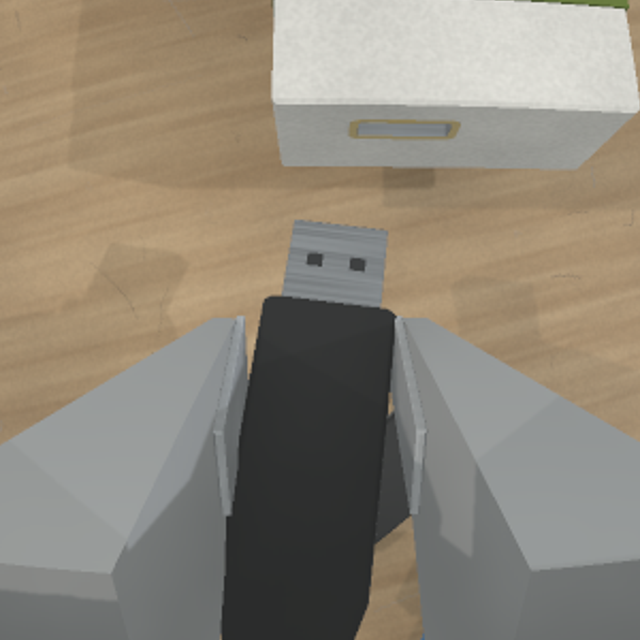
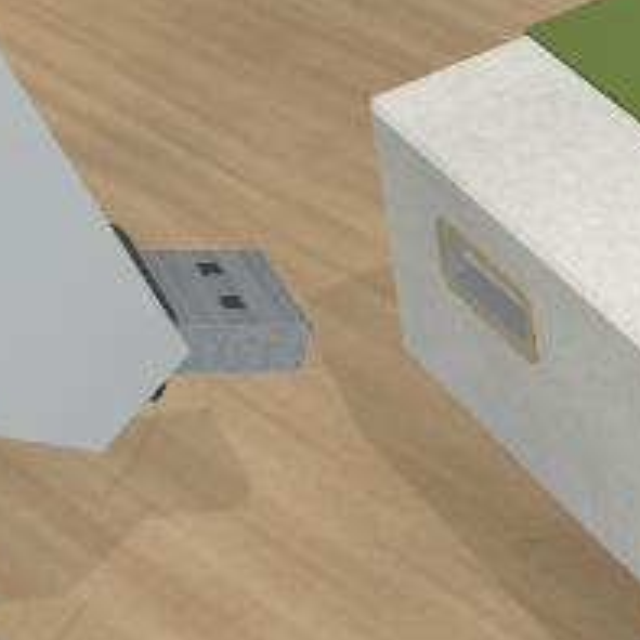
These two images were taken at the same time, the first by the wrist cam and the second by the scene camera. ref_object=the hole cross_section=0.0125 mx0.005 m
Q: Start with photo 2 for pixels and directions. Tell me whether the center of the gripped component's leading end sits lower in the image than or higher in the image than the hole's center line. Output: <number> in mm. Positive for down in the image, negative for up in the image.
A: -4.9

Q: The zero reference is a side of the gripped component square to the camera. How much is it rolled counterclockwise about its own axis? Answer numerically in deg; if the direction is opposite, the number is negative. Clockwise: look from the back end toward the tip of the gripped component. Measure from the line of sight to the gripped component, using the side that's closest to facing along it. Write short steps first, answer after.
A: Across its tip, its midline runs from (275, 332) to (286, 285)
Square to the camera, that would run from (281, 336) to (280, 281)
So it's rolled about 31° clockwise
So: -31

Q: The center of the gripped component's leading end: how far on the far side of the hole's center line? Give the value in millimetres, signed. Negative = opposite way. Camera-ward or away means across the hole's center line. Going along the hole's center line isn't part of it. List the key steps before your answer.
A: Photo 2: tip at (281, 309), hole at (485, 289)
Photo 1: tip at (340, 233), hole at (404, 129)
Let g be the gap along the axis, d the offset away from photo 2's camera, and s the offset downward in photo 2
s ≈ -4.9 mm
In photo 2 it looks 15.6 mm out along the axis: 0.93 g + 0.36 d = 15.6
In photo 1 it looks -8.6 mm across the axis (right is positive): -0.84 d + 0.54 s = -8.6
Solving: g = 14.0 mm, d = 7.1 mm
So: 7.1

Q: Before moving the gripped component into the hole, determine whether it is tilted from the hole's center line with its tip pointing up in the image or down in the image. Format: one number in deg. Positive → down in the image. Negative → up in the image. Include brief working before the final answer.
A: Tip at (281, 309)
10 mm back along its center line: (165, 310)
If it were straight, that would be at (171, 355)
The difference has a component of 43.0 px up in the image
At about 12.51 px/mm, that's 43.0 / 12.51 = 3.4 mm
Its back end leans asin(3.4 / 10) = 20° that way, so its tip points down in the image
So: 20

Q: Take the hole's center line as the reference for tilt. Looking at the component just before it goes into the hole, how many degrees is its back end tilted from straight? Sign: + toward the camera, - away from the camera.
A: +7°

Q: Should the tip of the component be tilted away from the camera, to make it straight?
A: No
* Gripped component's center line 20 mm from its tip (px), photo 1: (321, 376)
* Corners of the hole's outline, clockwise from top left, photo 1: (358, 122), (453, 123), (447, 136), (356, 135)
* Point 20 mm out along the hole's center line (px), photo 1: (408, 277)
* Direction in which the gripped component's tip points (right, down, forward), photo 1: [0.11, -0.85, 0.52]
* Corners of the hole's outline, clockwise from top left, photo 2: (442, 227), (524, 302), (530, 352), (448, 276)
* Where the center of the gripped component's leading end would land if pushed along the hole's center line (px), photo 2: (431, 245)
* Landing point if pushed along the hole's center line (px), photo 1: (339, 131)

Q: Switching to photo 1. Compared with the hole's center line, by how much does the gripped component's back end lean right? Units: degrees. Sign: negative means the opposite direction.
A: -6

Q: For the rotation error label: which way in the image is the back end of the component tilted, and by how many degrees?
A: Left, 6°
